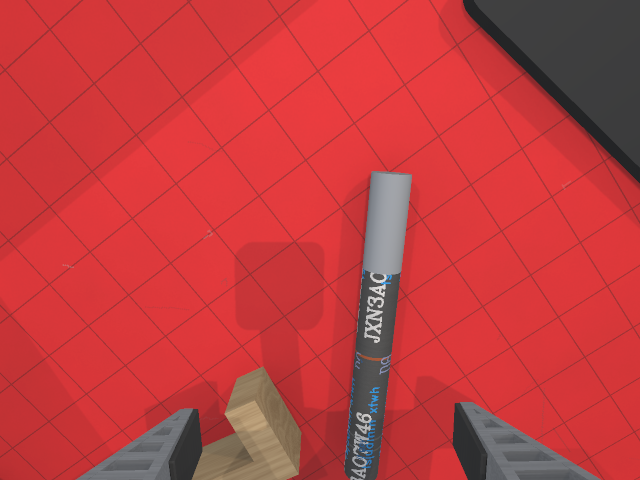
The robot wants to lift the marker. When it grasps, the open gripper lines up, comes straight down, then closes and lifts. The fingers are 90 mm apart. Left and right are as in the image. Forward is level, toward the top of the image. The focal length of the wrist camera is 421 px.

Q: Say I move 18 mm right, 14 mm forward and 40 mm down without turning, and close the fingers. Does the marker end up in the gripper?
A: Yes
